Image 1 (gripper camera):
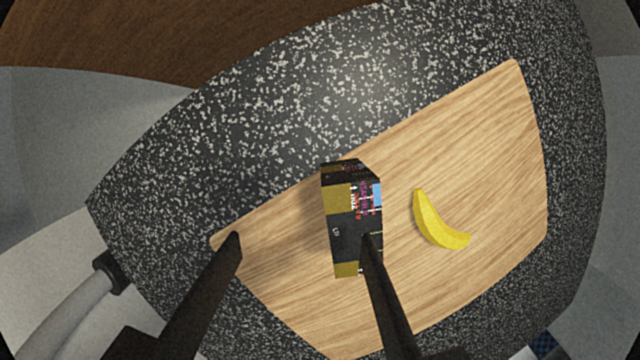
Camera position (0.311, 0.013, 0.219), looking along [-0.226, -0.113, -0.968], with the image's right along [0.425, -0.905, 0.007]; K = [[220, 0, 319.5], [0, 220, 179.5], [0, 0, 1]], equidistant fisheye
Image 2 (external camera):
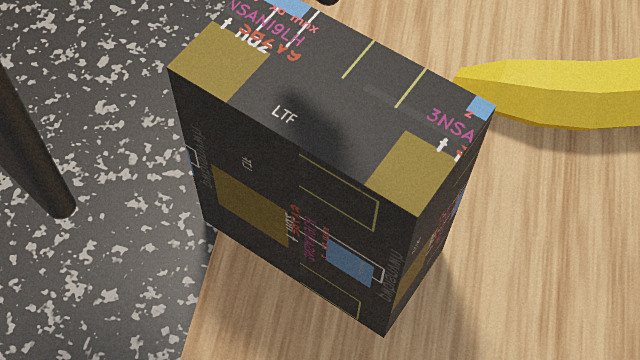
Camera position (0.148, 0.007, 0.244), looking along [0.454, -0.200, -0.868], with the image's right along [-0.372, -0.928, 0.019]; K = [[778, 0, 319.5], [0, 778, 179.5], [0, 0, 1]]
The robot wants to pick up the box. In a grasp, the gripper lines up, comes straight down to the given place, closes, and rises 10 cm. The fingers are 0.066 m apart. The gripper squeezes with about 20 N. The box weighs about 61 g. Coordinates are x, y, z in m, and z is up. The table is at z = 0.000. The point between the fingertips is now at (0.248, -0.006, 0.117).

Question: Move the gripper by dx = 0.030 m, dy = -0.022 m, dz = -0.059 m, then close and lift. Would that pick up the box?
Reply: Yes.

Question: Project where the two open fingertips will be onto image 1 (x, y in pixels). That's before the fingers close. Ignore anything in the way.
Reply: (304, 185) and (388, 185)
